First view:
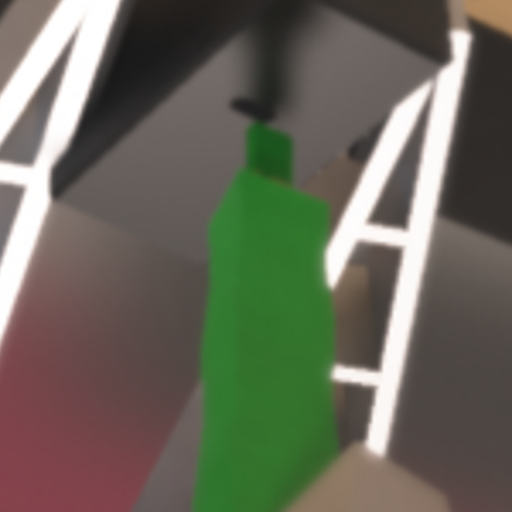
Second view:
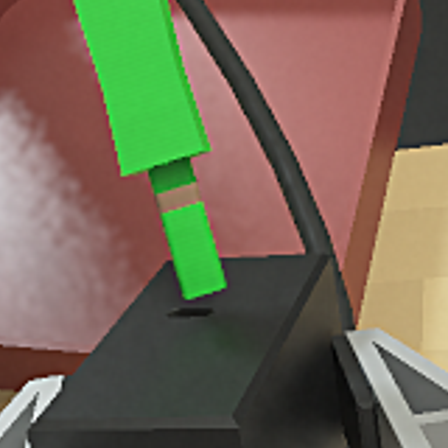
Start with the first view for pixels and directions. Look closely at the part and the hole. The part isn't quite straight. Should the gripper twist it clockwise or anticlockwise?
clockwise
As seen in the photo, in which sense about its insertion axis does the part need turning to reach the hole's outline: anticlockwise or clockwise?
clockwise
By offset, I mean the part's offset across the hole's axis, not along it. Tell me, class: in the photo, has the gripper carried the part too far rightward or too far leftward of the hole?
It has carried it too far rightward.
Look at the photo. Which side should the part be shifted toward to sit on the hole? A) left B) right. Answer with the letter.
A
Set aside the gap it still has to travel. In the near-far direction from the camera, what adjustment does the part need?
Move it nearer the camera.
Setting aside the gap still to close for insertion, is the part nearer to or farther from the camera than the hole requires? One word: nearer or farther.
farther
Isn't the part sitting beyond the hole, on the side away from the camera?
Yes
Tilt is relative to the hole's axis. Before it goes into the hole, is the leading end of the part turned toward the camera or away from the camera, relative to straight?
away
